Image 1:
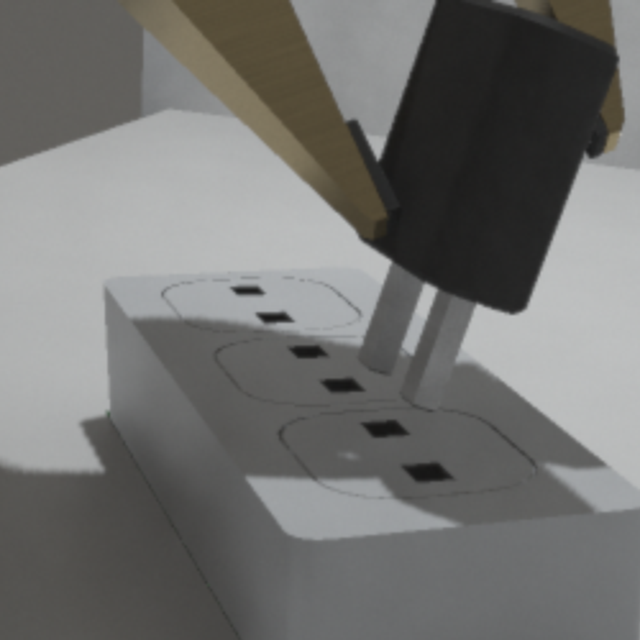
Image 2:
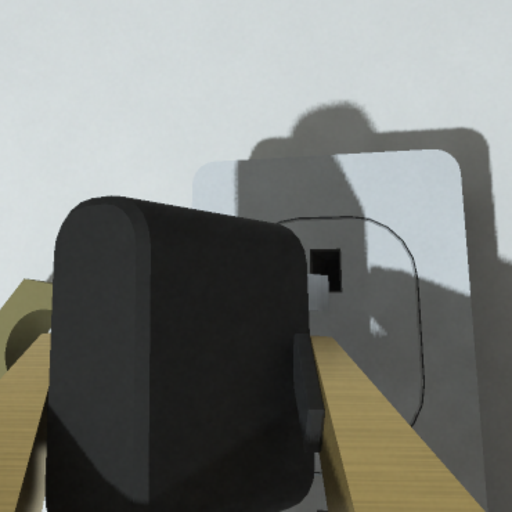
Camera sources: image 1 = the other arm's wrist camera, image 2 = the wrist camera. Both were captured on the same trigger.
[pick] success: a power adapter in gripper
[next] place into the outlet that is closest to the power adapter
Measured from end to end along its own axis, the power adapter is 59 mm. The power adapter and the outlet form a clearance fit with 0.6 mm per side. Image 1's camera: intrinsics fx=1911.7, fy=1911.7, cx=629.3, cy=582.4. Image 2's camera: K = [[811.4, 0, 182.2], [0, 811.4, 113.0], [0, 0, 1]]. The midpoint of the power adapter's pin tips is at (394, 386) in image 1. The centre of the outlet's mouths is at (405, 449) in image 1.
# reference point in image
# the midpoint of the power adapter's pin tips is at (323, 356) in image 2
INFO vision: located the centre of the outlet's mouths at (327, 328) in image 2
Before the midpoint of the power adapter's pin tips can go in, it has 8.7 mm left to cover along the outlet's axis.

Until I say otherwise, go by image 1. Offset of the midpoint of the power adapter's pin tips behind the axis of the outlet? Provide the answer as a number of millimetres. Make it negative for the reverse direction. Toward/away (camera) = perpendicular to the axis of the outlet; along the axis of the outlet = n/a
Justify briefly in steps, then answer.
Tip at (394, 386), outlet at (405, 449)
Gap along the axis ≈ 8.7 mm
Pushed straight in, it lands at (394, 440)
Its miss has a component of 9.3 px away from the viewer
Scale that way ≈ 2.01 px/mm
Offset = 9.3 / 2.01 = 4.6 mm
Answer: 4.6

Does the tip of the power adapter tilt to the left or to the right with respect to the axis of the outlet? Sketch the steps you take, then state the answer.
Tip at (394, 386)
50 mm back along its center line: (508, 73)
If it were straight, that would be at (396, 52)
The difference has a component of 113.2 px to the right
At about 6.85 px/mm, that's 113.2 / 6.85 = 16.5 mm
Its tail end leans asin(16.5 / 50) = 19° that way, so its tip points to the left
Answer: left

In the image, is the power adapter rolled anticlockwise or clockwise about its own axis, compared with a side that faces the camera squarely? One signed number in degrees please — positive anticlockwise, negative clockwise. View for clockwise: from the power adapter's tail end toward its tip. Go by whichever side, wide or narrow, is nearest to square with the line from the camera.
22

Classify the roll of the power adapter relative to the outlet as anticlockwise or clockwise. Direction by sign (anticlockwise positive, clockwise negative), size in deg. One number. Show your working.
Across its tip, its midline runs from (382, 382) to (406, 390)
Matched to the outlet, that would run from (382, 382) to (406, 390)
So it's rolled about 0°
Answer: 0

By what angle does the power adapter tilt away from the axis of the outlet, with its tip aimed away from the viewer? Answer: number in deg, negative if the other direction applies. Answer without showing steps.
-8

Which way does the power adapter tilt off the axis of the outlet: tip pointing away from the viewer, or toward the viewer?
toward

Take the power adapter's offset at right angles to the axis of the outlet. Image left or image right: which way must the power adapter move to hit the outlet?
Image right

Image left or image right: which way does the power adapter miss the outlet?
Image left
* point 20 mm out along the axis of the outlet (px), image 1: (406, 322)
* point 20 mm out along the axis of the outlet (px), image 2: (309, 326)
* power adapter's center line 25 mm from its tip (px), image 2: (243, 360)
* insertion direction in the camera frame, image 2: [0.31, 0.26, 0.91]
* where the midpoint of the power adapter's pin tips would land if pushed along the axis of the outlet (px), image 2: (330, 355)

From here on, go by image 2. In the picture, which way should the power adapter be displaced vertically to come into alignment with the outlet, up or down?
Up

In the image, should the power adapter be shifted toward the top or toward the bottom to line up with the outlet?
Toward the top
